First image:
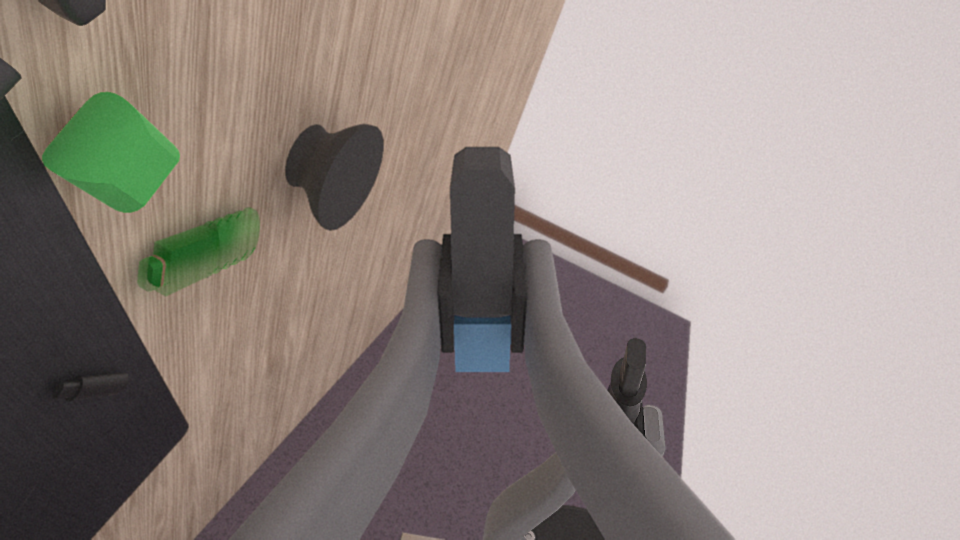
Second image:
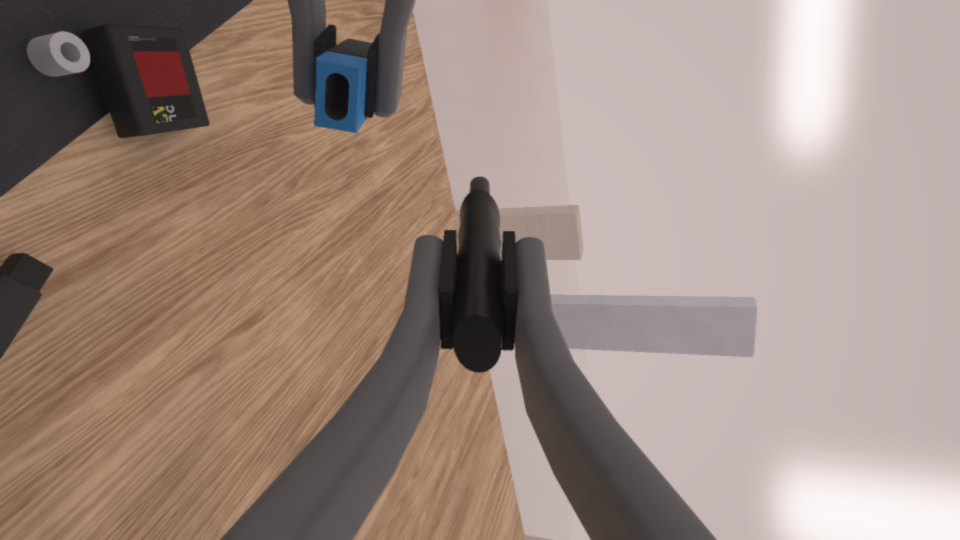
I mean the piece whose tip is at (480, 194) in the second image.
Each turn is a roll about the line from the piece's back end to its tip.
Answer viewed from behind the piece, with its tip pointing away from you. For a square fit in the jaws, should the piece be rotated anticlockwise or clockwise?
clockwise

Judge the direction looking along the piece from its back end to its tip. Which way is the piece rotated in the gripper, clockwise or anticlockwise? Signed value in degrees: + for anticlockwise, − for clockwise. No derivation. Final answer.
+4

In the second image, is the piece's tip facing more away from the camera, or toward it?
away
